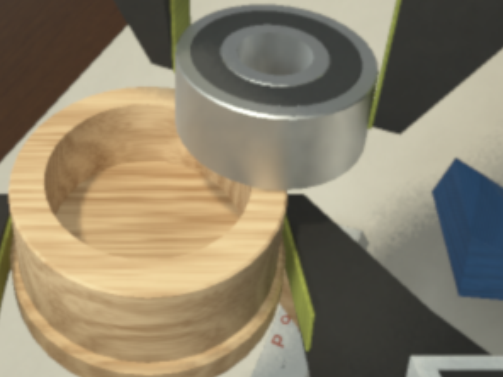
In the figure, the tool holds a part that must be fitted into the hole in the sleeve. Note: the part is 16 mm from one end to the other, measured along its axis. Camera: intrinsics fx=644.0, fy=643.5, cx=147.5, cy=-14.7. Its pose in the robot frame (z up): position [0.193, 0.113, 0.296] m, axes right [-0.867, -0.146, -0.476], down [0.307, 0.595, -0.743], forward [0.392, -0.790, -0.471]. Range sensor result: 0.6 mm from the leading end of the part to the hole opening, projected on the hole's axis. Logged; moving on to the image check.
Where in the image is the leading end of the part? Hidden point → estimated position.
(268, 119)
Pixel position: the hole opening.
(147, 171)
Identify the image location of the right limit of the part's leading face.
(364, 126)
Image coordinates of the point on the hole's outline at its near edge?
(132, 258)
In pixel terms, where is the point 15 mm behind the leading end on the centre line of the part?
(274, 57)
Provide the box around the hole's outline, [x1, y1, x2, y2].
[43, 104, 251, 258]
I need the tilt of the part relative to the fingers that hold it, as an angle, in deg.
8 degrees
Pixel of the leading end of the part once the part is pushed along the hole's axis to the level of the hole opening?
(268, 122)
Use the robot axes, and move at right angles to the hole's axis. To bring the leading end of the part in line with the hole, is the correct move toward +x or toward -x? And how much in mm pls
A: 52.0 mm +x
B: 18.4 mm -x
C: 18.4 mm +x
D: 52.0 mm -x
C
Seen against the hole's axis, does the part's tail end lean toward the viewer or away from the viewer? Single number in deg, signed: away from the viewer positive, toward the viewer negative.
1
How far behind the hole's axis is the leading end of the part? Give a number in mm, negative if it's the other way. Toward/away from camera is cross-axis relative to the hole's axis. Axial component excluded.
16.3
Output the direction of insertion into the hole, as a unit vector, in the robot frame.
[0.46, 0.13, -0.88]
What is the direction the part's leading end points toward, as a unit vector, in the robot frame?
[0.44, 0.15, -0.89]
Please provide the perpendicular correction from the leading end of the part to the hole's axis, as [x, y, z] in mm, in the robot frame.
[18.4, 16.5, 12.1]
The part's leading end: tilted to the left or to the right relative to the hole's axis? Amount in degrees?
right, 1 degree
